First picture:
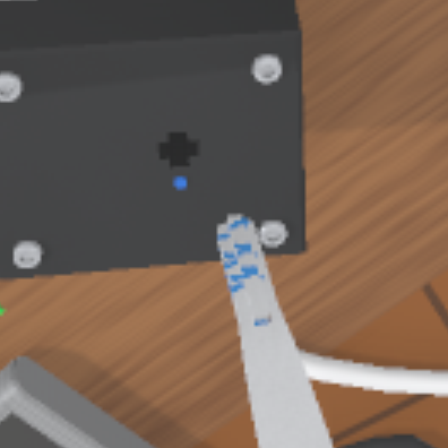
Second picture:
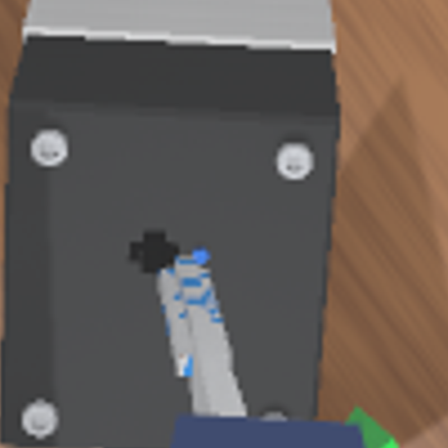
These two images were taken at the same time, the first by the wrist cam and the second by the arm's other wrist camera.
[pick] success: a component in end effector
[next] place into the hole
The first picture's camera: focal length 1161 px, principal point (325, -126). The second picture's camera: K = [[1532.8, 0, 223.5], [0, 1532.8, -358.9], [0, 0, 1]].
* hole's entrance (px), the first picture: (178, 149)
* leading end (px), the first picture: (233, 225)
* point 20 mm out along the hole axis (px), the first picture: (178, 230)
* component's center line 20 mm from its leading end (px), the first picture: (264, 336)
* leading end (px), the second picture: (182, 274)
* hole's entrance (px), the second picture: (153, 252)
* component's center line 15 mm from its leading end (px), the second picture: (199, 343)
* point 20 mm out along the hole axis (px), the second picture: (145, 360)
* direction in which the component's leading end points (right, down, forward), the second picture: [-0.15, -0.08, 0.99]
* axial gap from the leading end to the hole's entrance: 0.0151 m
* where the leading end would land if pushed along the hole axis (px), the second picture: (185, 199)
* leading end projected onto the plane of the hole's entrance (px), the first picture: (229, 165)
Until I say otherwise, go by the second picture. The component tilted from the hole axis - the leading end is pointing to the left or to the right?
left
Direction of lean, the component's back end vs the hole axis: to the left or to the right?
right
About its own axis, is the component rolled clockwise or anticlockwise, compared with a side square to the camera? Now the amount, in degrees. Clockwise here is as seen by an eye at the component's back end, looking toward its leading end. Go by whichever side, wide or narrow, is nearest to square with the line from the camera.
Can't tell exactly from this view: probably between 20.0° clockwise and 8.0° anticlockwise. A closer look or another angle would help.
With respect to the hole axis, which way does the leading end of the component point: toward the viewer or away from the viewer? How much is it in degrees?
8.7° away
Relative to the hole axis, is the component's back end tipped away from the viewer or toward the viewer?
toward
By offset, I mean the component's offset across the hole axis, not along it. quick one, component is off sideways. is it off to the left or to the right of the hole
to the right
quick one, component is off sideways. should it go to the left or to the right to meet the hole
to the left
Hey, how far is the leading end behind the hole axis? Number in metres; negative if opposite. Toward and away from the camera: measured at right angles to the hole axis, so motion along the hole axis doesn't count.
-0.0078
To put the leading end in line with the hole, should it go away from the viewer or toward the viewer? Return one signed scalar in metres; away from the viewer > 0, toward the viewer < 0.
0.0078
